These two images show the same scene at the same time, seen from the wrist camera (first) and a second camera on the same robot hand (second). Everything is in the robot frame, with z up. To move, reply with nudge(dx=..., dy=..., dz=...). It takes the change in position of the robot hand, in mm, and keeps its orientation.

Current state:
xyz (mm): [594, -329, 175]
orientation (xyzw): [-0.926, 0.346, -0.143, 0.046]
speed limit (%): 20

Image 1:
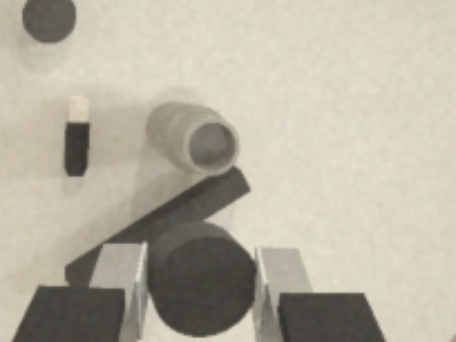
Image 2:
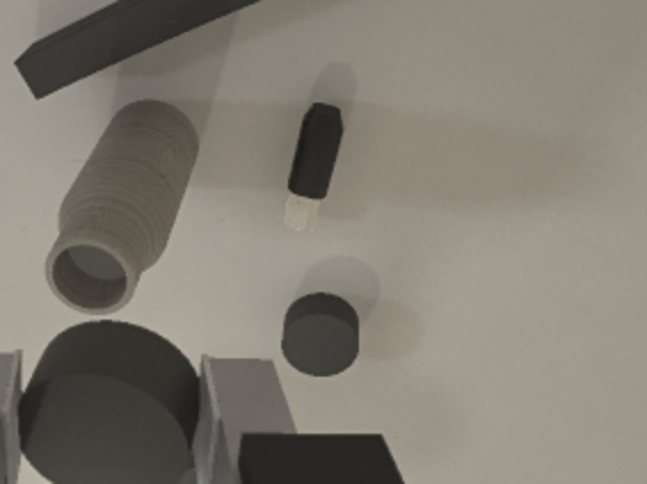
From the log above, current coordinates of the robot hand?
[594, -329, 175]
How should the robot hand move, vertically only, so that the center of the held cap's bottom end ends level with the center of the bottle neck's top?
nudge(dx=0, dy=0, dz=-76)
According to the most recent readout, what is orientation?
[-0.926, 0.346, -0.143, 0.046]
